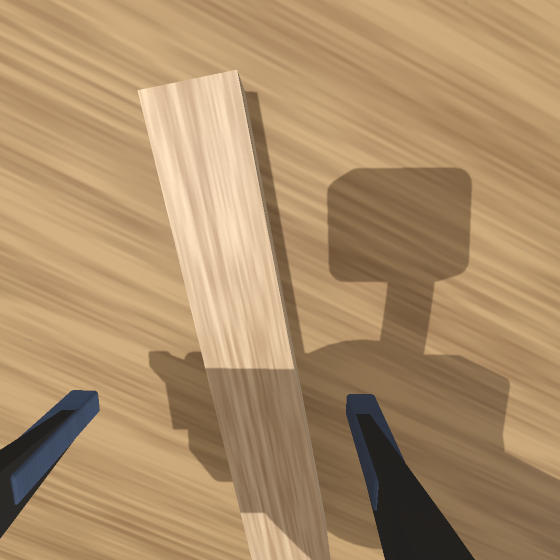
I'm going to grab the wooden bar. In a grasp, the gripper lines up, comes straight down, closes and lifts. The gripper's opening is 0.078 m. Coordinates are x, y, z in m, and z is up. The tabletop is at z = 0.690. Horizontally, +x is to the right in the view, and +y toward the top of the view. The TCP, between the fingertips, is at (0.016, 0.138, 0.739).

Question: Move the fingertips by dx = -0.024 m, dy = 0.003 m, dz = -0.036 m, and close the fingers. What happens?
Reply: A finger hits the wooden bar on the way in.

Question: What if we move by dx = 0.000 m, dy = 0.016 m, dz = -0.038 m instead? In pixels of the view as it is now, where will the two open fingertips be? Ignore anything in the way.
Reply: (141, 316) and (332, 318)

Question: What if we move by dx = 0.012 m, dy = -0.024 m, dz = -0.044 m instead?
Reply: (180, 398) and (356, 400)

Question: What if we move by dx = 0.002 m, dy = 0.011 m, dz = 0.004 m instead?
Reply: (97, 374) and (356, 377)

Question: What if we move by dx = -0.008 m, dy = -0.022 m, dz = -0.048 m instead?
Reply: (138, 388) and (309, 390)
